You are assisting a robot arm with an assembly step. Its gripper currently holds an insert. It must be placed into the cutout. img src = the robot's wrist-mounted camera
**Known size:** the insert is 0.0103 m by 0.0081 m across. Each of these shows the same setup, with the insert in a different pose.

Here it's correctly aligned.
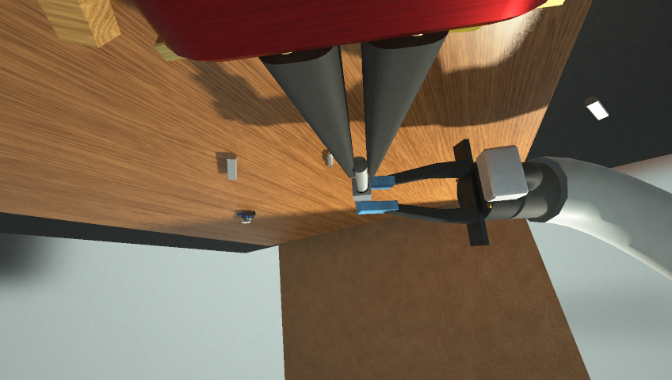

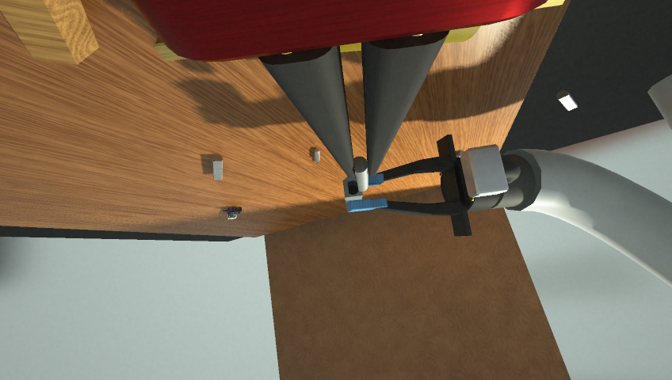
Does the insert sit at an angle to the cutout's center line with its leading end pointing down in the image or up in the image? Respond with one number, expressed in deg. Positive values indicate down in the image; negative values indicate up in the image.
4
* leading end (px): [361, 185]

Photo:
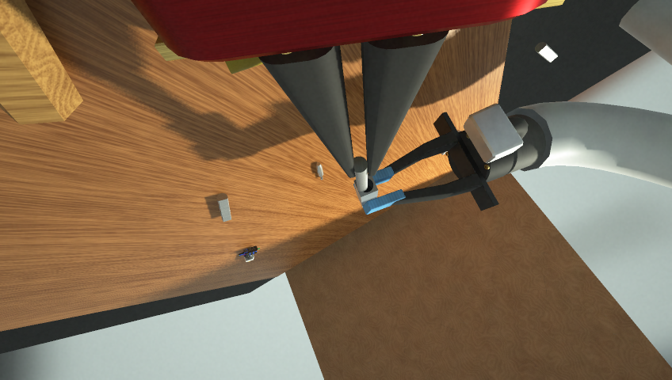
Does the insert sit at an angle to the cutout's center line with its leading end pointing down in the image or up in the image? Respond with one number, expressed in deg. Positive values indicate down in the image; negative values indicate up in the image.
0
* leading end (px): [361, 185]

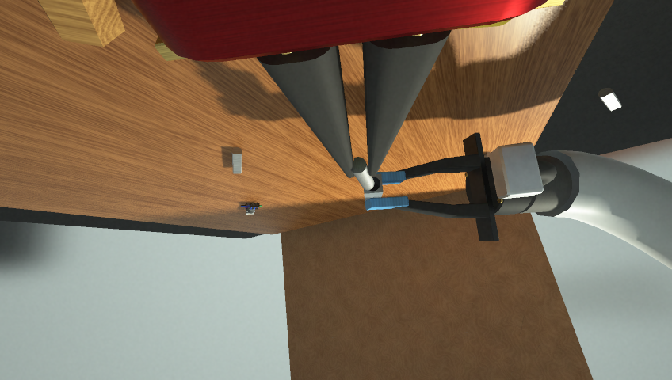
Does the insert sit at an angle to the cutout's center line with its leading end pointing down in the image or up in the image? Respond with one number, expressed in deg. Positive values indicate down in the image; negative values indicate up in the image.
2
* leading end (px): [367, 183]

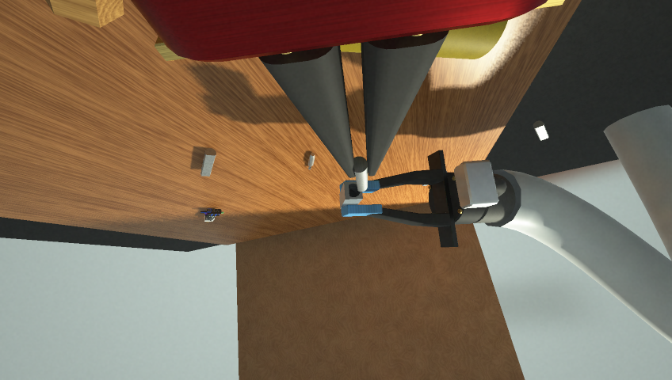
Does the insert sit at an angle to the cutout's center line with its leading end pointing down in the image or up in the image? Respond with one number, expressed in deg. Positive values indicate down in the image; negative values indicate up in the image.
0
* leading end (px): [361, 185]
